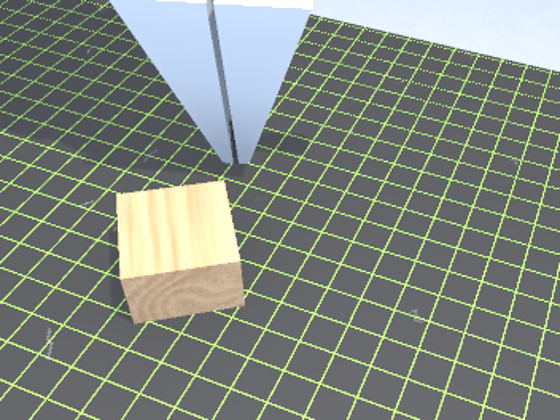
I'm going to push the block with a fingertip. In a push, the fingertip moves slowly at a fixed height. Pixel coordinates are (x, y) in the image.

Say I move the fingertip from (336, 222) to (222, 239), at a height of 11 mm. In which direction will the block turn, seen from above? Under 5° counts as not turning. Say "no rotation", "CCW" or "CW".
no rotation
